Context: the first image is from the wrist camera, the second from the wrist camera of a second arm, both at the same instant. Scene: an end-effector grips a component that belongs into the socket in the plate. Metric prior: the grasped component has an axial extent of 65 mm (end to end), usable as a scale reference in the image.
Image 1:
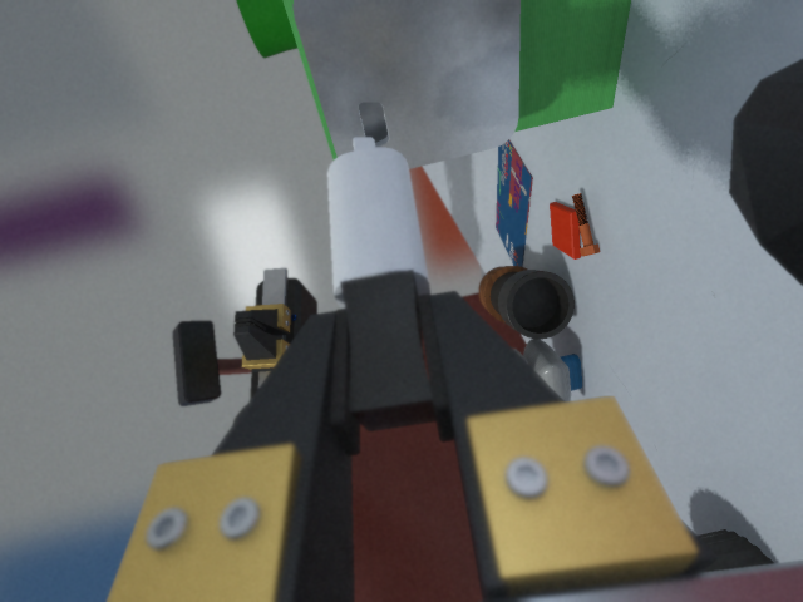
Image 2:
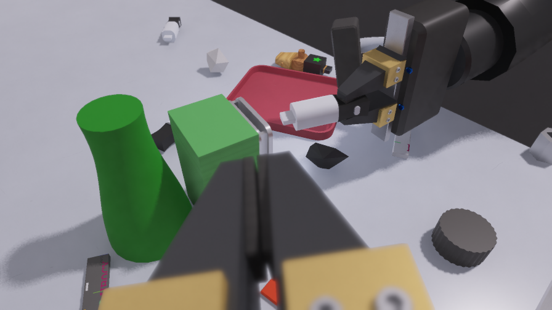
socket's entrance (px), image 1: (374, 125)
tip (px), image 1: (367, 153)
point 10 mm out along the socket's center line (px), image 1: (378, 140)
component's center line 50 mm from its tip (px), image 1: (389, 339)
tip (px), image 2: (281, 119)
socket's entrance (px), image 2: (262, 131)
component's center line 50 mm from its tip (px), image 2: (345, 105)
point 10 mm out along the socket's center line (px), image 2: (273, 126)
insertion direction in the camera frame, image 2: [-0.85, 0.36, -0.38]
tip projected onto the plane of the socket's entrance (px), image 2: (261, 126)
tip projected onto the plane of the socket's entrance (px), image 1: (361, 127)

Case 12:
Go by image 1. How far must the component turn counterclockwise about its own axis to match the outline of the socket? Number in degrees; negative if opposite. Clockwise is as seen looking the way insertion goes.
1

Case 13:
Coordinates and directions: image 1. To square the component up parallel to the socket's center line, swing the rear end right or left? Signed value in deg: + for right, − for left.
4

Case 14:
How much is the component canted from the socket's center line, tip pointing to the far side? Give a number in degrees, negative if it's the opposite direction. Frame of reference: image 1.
-18

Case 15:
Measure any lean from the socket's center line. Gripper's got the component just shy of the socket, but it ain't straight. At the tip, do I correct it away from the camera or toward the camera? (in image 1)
Away
